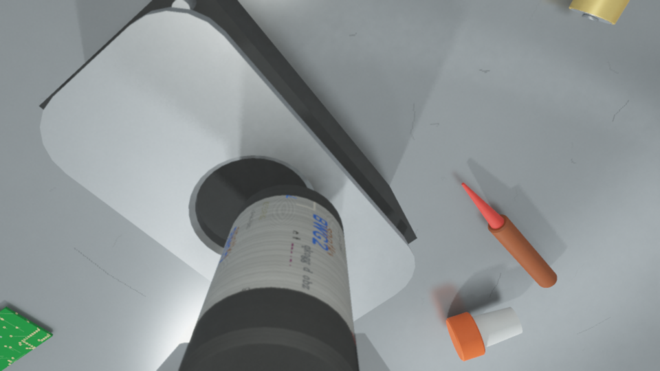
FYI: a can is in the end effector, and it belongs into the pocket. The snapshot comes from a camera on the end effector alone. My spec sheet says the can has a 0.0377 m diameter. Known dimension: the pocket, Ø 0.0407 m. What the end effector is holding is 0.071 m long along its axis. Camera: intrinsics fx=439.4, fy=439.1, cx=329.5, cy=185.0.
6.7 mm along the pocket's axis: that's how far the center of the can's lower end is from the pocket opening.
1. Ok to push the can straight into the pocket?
No. Tilt the can's back end 7 degrees right and 7 degrees away from the camera, pivoting on its leading end. Shift the can 11.4 mm left and 4.6 mm towards the camera. Then guide it straight in.
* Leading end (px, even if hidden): (289, 232)
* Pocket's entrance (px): (254, 212)
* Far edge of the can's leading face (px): (290, 272)
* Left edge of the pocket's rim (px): (195, 216)
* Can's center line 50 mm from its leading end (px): (276, 334)
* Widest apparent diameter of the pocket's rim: 117 px
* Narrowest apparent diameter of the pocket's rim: 97 px
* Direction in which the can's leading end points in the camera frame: [-0.02, -0.40, 0.92]
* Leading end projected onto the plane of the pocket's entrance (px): (287, 221)
